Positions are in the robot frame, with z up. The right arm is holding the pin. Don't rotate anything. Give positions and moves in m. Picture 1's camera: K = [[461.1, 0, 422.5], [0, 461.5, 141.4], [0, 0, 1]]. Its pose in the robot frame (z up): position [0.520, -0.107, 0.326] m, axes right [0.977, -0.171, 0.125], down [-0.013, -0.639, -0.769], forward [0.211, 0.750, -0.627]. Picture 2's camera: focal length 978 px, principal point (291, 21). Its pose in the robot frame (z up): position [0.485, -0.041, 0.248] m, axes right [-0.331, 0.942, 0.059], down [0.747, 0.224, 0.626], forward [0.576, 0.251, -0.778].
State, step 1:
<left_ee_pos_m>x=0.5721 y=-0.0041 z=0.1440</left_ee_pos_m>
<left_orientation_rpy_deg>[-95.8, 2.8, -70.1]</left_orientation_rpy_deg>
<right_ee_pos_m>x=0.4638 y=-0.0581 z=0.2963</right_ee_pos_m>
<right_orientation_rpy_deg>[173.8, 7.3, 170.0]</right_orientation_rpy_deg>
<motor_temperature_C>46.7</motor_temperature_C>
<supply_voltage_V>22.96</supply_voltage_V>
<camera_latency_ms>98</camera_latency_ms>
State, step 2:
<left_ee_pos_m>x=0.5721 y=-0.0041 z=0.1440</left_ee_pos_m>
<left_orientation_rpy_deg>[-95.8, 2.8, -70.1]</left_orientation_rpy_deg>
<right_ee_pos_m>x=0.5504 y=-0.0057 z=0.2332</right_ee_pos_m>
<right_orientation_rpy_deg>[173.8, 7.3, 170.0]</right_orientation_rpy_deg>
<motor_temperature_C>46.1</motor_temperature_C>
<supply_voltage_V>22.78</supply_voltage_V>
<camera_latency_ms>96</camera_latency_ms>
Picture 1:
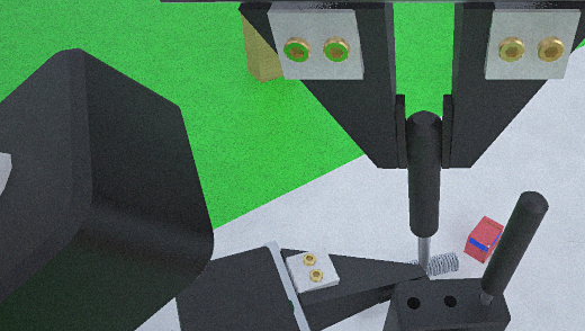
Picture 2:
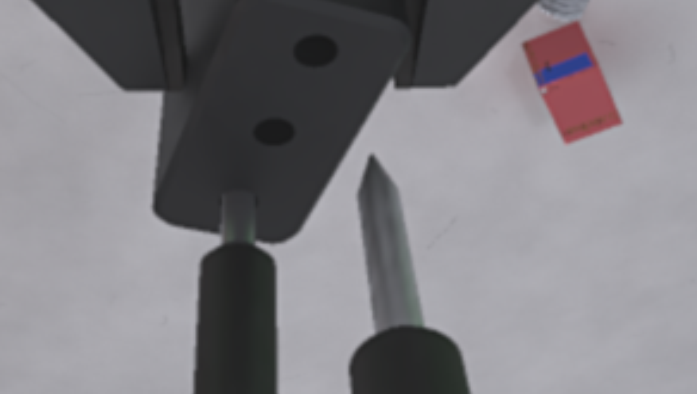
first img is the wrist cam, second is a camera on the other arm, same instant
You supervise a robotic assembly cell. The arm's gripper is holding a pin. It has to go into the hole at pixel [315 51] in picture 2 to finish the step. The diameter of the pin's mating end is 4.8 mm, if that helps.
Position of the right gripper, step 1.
x=0.4638 y=-0.0581 z=0.2963
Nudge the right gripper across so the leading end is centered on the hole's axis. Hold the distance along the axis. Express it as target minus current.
x=-0.0034 y=-0.0078 z=0.0001
